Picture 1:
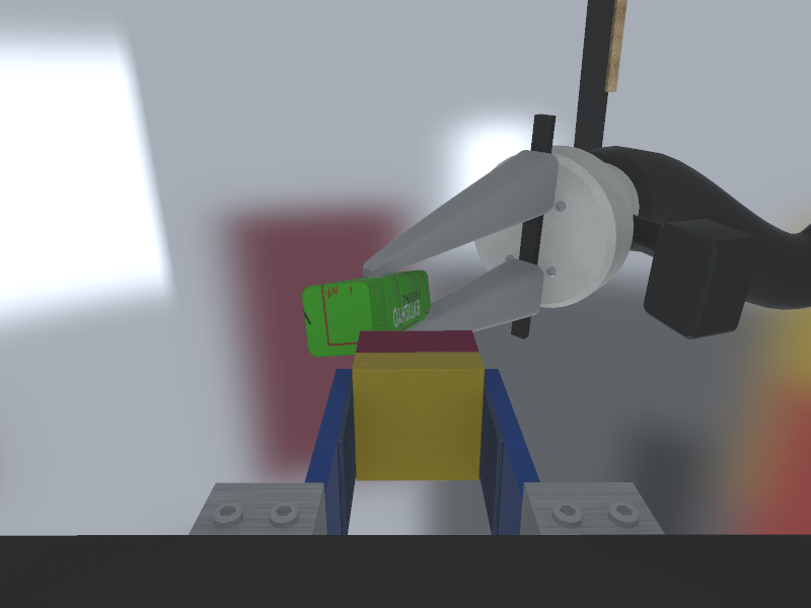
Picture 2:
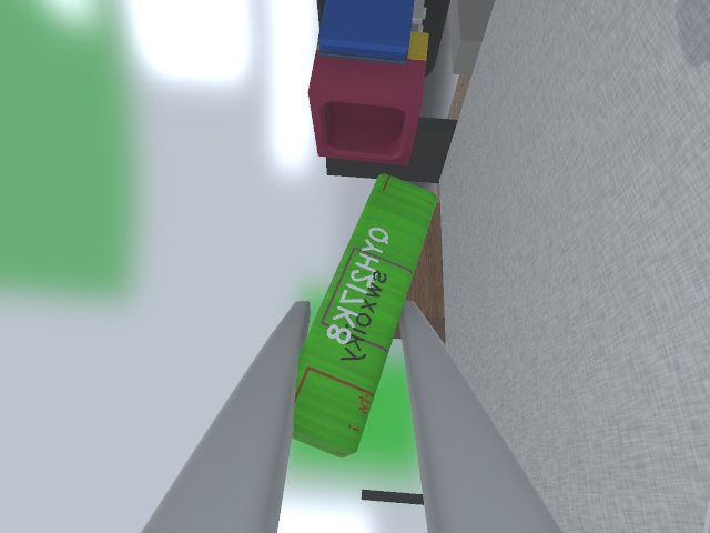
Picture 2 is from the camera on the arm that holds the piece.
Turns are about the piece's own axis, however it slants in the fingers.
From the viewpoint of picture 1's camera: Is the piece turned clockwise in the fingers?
No

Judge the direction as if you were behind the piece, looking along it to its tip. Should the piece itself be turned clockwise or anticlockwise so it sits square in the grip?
Anticlockwise

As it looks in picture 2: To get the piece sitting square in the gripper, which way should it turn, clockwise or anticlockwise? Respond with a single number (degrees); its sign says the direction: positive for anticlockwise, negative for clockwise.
11.8

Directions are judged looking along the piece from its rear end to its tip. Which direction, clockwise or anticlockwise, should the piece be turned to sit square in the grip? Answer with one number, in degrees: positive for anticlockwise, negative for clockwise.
11.8
